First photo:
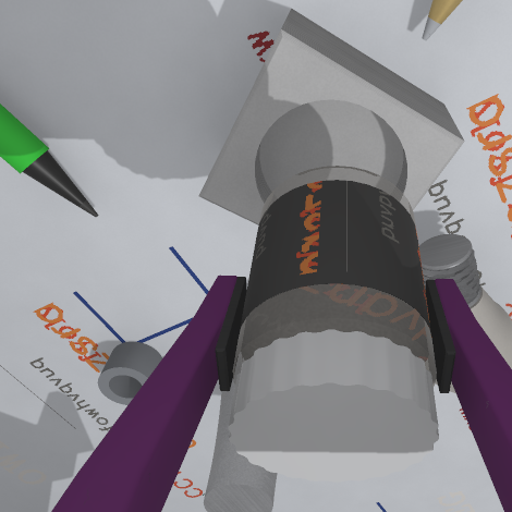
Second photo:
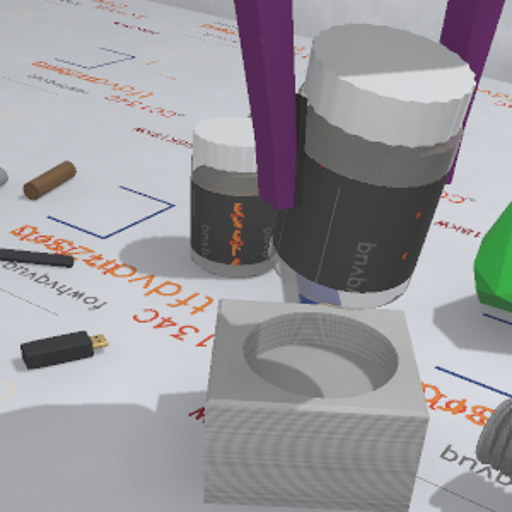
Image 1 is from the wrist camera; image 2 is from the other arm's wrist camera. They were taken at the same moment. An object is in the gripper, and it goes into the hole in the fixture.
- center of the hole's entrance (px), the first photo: (331, 175)
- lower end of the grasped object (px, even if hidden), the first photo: (337, 225)
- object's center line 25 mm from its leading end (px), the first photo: (336, 287)
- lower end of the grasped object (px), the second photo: (339, 265)
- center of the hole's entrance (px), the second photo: (320, 351)
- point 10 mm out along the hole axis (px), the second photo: (323, 327)
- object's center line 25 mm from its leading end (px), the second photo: (356, 199)
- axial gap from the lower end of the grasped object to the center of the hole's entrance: 33.2 mm
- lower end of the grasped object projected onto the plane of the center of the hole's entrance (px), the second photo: (328, 352)
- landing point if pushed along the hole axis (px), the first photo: (337, 178)
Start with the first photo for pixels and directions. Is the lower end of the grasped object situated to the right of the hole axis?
yes
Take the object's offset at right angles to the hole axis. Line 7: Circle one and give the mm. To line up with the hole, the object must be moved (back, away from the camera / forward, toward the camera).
Forward, toward the camera, 1.1 mm
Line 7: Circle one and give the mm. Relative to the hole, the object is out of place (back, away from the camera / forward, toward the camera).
Back, away from the camera, 1.1 mm
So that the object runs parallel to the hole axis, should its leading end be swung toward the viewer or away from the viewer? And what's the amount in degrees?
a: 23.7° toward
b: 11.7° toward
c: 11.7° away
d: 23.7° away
c
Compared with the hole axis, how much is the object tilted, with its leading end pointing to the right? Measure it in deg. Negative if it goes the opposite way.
+0.3
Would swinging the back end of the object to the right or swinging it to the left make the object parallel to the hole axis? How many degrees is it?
right, 0.3°
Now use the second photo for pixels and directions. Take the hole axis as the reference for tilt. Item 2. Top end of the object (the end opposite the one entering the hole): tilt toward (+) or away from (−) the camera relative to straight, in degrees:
9.8°
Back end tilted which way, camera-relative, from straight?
Toward the camera.
